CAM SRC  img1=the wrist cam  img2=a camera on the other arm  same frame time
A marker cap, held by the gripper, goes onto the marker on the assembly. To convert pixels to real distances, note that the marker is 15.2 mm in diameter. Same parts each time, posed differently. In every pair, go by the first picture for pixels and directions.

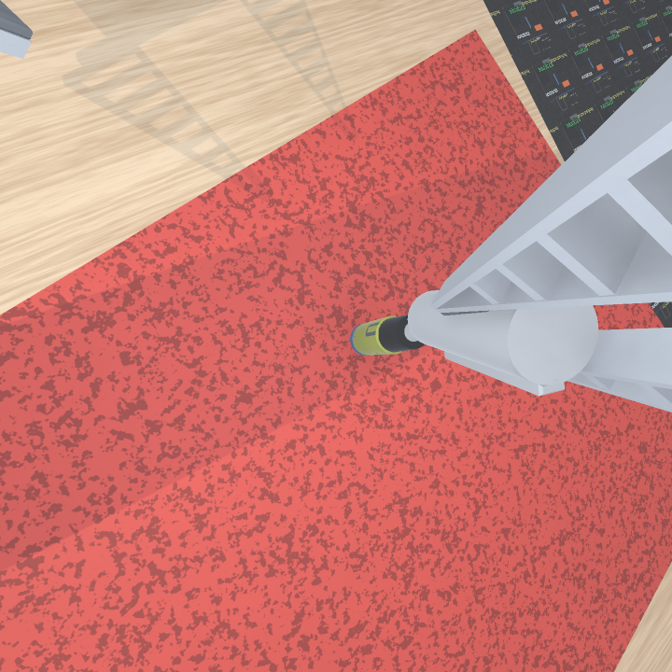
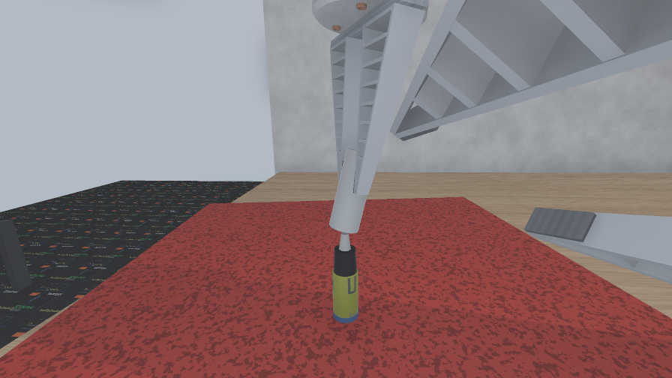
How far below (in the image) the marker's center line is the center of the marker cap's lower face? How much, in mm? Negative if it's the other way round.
-4
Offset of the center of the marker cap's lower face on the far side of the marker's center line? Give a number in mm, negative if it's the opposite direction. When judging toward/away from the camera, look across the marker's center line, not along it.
-1
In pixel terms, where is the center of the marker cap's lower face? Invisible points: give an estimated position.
x=433, y=318
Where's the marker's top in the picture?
x=428, y=329
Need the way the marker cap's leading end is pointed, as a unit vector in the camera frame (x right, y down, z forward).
[-0.13, -0.12, 0.98]

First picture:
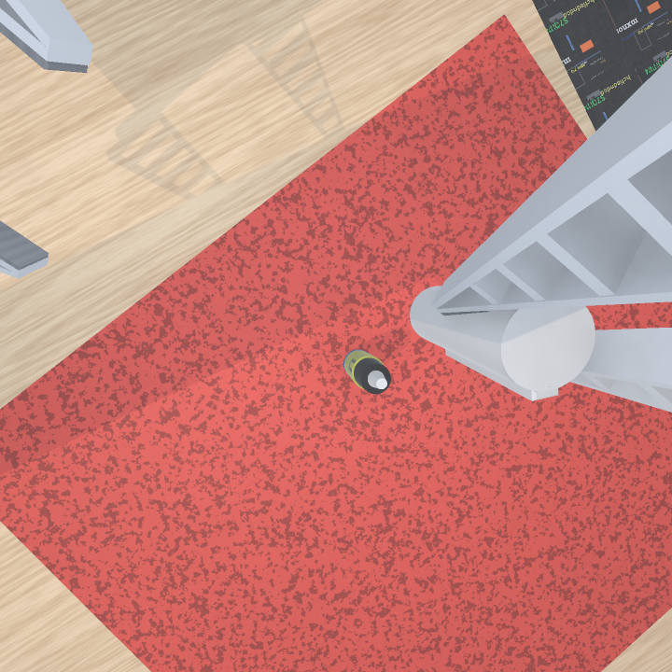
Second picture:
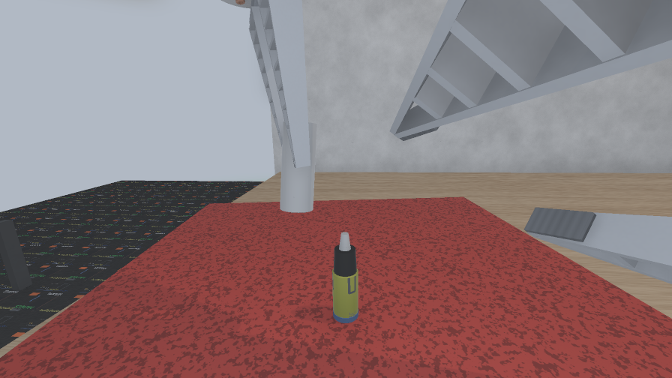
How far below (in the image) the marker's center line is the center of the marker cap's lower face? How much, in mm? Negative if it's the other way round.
-31
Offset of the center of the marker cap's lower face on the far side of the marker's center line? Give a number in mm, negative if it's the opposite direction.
4
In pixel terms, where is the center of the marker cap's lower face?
x=436, y=313
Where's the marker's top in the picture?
x=381, y=383
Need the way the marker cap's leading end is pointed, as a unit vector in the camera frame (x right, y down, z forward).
[-0.10, -0.18, 0.98]

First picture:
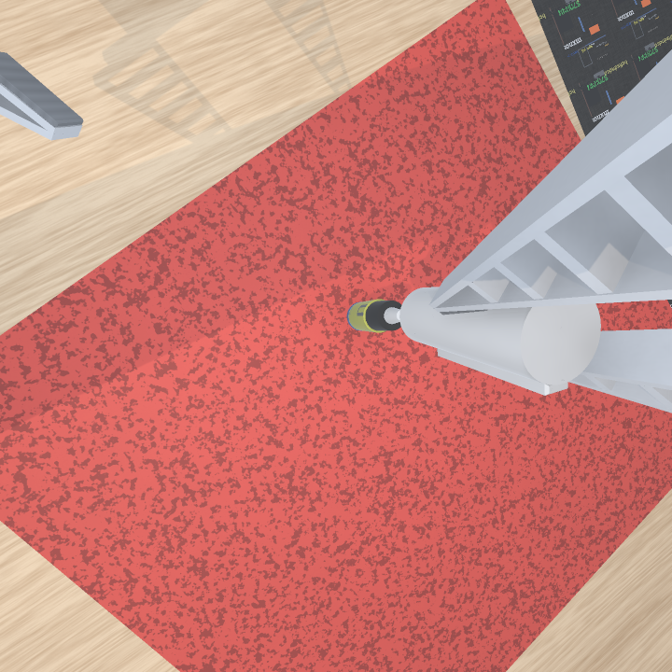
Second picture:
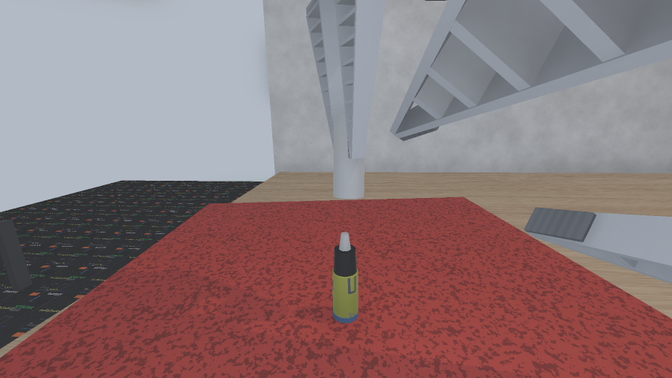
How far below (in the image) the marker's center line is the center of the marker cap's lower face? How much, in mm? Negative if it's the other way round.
0
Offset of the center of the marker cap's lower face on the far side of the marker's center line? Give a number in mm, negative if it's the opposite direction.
-3
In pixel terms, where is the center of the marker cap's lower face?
x=424, y=315
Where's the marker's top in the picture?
x=401, y=315
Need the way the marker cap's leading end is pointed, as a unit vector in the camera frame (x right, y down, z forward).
[-0.24, -0.15, 0.96]

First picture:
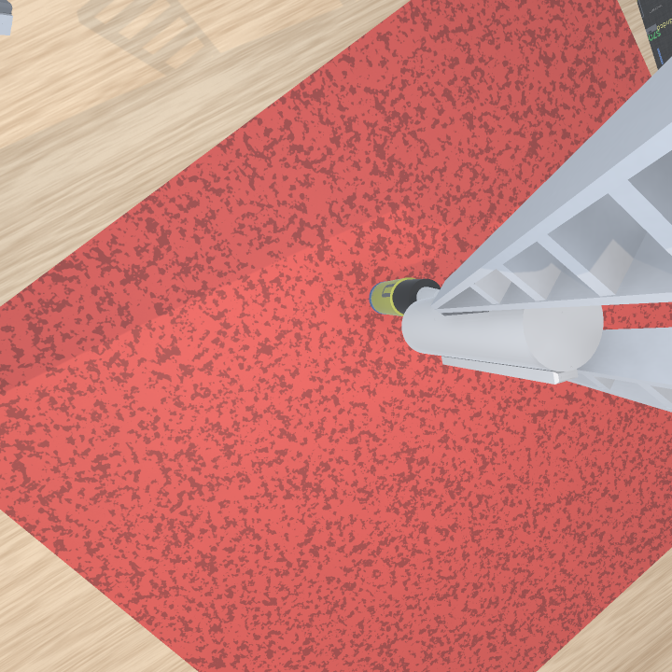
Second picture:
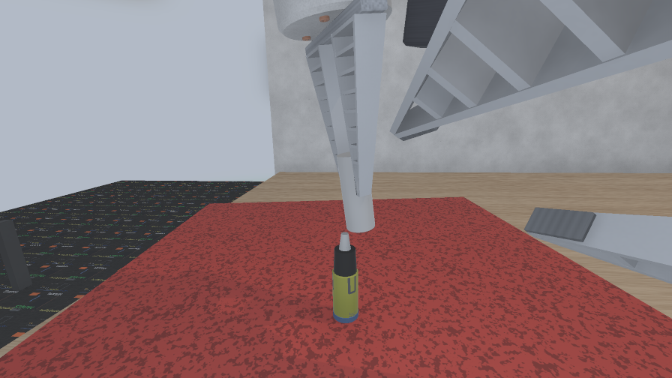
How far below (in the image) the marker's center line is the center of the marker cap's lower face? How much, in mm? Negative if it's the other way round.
10
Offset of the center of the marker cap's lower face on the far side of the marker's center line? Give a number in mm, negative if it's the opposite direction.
-5
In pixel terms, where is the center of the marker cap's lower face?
x=426, y=326
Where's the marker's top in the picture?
x=439, y=296
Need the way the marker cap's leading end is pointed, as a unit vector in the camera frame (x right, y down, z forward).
[-0.23, -0.01, 0.97]

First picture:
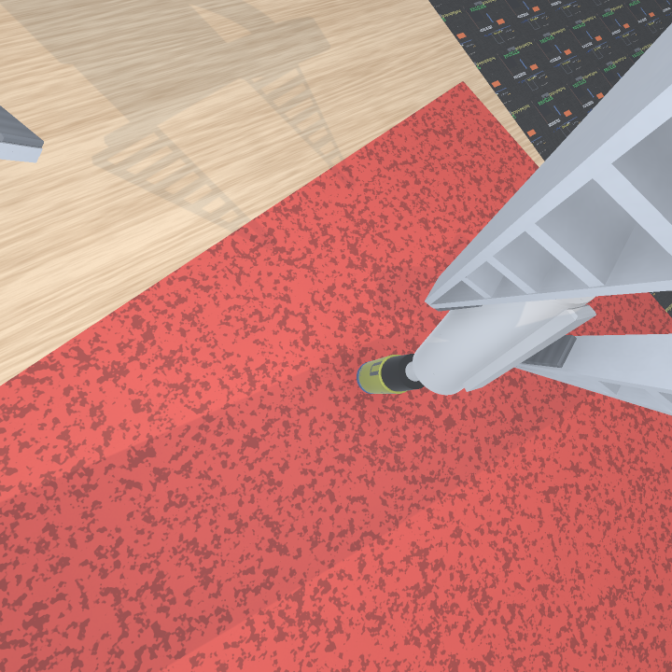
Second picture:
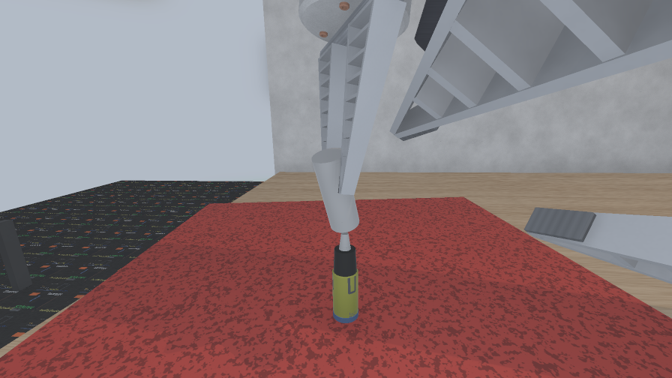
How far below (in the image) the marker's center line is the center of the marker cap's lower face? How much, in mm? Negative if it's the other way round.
0
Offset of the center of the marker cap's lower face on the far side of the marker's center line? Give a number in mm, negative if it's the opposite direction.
0
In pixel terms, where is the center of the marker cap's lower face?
x=439, y=368
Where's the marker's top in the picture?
x=428, y=369
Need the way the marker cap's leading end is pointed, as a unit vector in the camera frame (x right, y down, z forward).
[-0.16, 0.51, 0.84]
